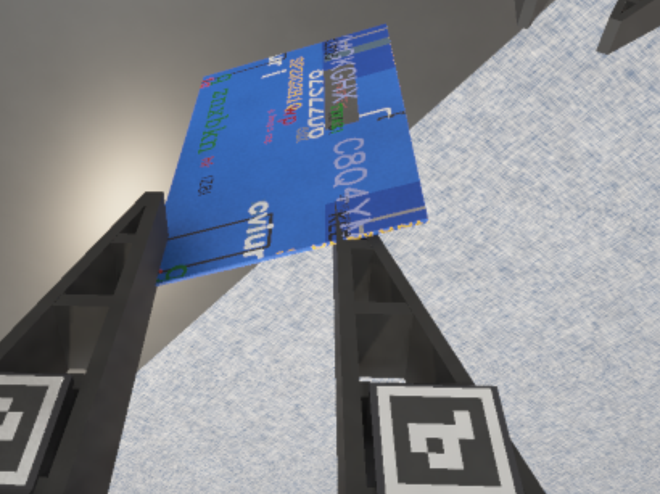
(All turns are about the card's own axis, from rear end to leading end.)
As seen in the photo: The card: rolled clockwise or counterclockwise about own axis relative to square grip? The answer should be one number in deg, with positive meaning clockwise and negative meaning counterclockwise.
-19
